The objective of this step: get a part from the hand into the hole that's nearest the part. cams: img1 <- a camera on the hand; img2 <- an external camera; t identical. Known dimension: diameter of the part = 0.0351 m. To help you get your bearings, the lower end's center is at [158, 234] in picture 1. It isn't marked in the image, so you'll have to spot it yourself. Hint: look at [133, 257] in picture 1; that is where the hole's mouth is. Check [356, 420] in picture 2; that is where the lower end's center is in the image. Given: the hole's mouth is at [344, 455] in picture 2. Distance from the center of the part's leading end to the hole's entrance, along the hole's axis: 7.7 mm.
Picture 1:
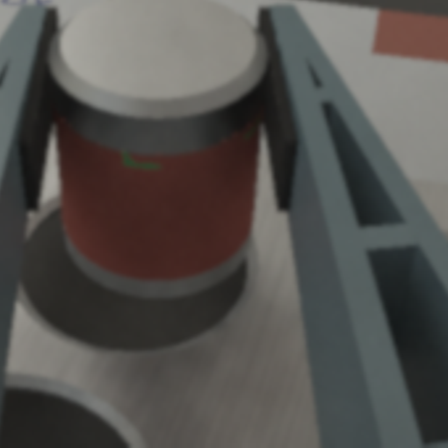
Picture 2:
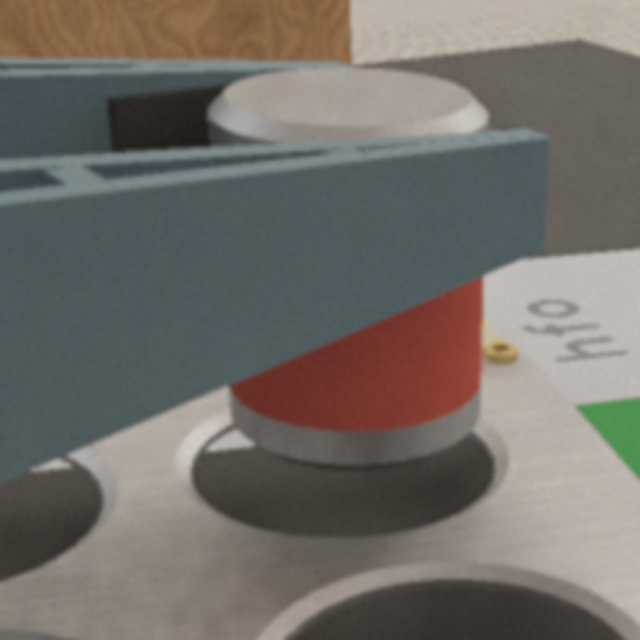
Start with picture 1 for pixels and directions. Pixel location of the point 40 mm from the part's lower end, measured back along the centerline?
[158, 67]

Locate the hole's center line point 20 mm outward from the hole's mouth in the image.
[131, 186]

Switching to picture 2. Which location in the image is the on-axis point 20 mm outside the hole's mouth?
[341, 327]

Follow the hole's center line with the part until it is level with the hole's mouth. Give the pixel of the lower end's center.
[357, 468]

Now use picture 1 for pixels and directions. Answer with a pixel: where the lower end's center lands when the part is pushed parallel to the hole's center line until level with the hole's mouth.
[158, 260]

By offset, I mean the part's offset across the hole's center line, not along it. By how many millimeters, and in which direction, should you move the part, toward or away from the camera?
0.9 mm away from the camera

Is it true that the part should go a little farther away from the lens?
Yes

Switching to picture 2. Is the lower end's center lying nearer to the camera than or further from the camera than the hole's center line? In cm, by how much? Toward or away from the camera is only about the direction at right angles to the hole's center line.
Nearer, 0.45 cm

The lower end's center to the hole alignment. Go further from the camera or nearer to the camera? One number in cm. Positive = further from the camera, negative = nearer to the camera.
0.45

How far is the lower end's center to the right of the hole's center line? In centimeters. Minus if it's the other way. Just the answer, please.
0.19
